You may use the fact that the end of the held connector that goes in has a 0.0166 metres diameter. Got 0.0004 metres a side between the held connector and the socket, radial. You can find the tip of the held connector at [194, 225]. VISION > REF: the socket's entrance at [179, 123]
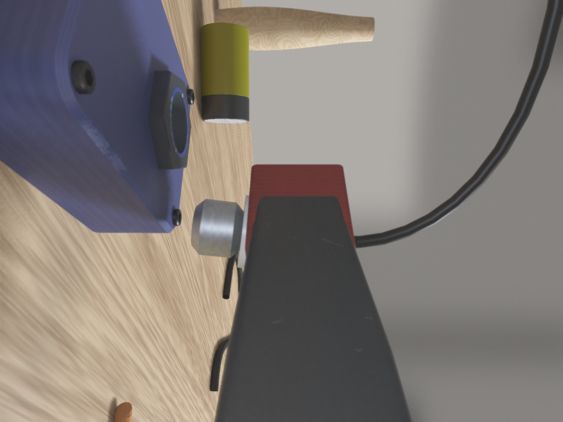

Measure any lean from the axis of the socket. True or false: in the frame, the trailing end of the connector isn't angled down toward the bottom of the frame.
False
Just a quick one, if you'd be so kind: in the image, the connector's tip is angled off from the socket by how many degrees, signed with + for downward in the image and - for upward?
-7°
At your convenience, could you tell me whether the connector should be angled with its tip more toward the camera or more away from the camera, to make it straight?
Away
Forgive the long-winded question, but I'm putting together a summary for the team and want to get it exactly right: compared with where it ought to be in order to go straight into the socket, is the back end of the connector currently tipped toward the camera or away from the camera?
Away
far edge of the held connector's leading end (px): [196, 223]
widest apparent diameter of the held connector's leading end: 39 px
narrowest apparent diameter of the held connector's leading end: 4 px
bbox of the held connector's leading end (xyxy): [190, 206, 197, 245]
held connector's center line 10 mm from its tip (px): [228, 229]
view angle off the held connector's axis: 84 degrees
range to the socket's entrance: 12.3 cm
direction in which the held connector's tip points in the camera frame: [-0.99, -0.12, -0.11]
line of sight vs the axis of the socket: 76 degrees
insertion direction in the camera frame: [-1.00, -0.01, 0.01]
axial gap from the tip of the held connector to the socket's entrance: 3.6 mm
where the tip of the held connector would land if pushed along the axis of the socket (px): [181, 225]
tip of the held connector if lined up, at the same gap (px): [192, 123]
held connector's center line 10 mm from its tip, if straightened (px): [228, 225]
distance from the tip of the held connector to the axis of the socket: 29.6 mm
